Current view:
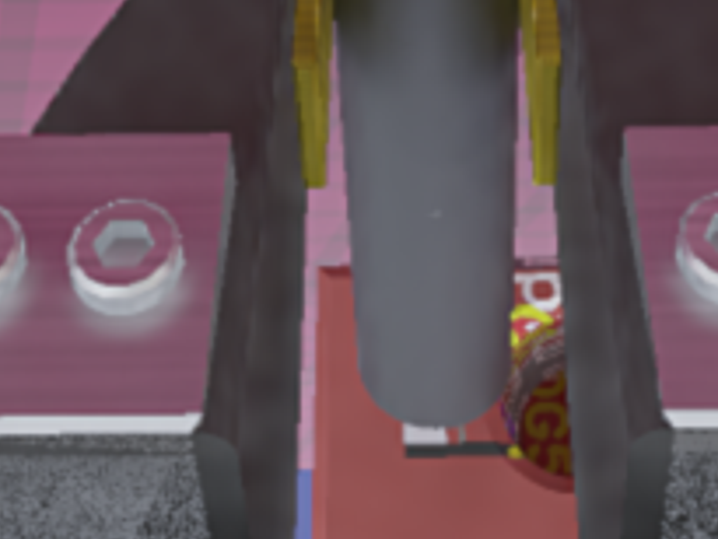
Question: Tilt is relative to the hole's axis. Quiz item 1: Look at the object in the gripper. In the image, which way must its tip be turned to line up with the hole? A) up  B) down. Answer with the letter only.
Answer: A
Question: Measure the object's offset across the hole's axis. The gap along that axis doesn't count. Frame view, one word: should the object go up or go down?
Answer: down
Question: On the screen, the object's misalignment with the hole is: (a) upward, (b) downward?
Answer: (a) upward
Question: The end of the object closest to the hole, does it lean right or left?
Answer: It leans left.
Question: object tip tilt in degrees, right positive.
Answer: -6
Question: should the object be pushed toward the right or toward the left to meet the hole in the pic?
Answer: toward the right
